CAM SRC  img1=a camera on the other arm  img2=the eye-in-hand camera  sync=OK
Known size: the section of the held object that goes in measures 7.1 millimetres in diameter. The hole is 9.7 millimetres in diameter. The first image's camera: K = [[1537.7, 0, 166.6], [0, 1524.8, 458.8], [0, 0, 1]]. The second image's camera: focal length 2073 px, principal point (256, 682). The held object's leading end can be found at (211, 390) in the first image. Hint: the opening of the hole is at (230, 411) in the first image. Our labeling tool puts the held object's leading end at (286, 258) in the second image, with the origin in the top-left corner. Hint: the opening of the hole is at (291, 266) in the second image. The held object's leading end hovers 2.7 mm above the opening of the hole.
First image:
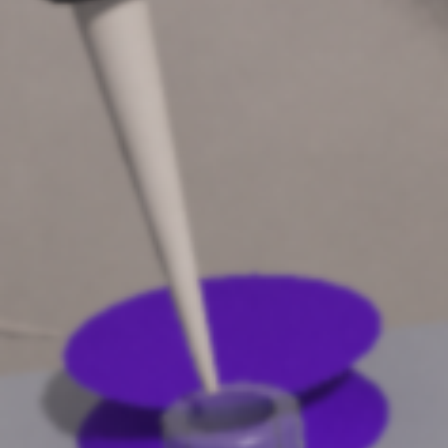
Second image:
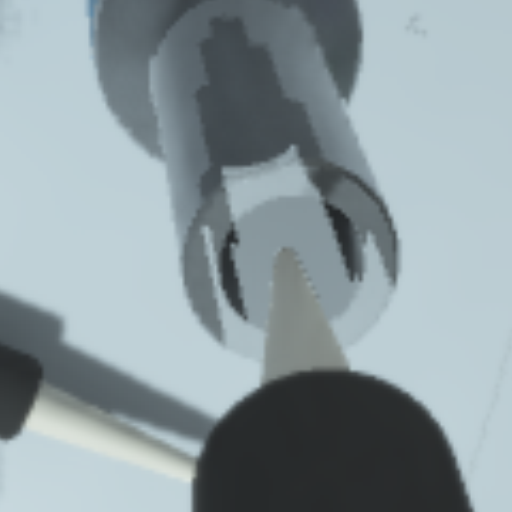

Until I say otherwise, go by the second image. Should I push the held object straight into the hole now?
No. Tilt the held object's tail end 7° farther from the camera, pivoting on its leading end. Move the held object 0.16 cm farther from the camera. Then push it straight in.
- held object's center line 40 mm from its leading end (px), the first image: (111, 12)
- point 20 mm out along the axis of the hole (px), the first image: (208, 232)
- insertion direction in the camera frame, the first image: [0.13, 0.87, 0.47]
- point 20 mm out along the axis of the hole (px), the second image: (327, 389)
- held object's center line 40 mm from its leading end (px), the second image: (321, 472)
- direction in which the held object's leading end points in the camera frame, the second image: [-0.03, -0.44, 0.90]
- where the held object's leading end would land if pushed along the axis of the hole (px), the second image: (282, 244)
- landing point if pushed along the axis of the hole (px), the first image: (214, 413)
